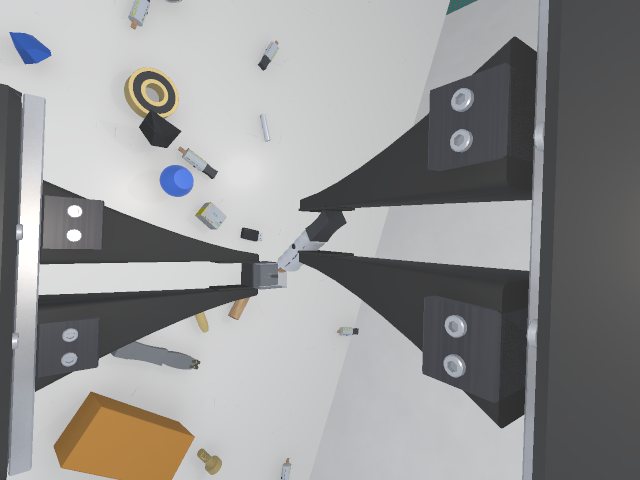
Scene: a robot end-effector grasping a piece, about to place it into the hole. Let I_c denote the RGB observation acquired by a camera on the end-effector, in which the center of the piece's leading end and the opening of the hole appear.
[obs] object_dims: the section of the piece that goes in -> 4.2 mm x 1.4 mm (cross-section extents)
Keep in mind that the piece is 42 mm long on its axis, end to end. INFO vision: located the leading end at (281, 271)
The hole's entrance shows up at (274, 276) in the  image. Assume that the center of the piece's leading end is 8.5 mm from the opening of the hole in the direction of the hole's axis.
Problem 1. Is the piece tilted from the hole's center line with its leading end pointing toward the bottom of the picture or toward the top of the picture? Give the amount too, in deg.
down, 33.8°

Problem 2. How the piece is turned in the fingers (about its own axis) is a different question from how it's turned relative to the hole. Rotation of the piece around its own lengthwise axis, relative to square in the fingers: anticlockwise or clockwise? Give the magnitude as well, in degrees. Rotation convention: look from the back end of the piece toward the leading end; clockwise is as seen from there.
Unclear from this view: somewhere between 27.0° clockwise and 4.0° anticlockwise. A closer look or another angle would help.

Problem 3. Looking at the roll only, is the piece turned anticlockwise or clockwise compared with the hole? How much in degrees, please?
Can't tell exactly from this view: somewhere between 13.0° clockwise and 17.0° anticlockwise. A closer look or another angle would help.

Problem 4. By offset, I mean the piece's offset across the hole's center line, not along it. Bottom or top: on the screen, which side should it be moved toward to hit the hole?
bottom

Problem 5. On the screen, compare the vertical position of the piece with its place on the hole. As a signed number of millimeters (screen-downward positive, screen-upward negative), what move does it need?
+3 mm

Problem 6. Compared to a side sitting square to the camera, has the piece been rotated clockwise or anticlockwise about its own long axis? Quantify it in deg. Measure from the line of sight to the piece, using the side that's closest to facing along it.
Unclear from this view: somewhere between 39.0° clockwise and 9.0° clockwise. A closer look or another angle would help.
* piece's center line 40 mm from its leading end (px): (332, 219)
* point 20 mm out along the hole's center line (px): (297, 280)
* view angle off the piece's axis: 42.6°
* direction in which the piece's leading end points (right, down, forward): [-0.55, 0.55, 0.64]
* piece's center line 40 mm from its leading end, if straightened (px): (337, 280)
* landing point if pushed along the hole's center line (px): (272, 269)
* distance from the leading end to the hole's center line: 3 mm
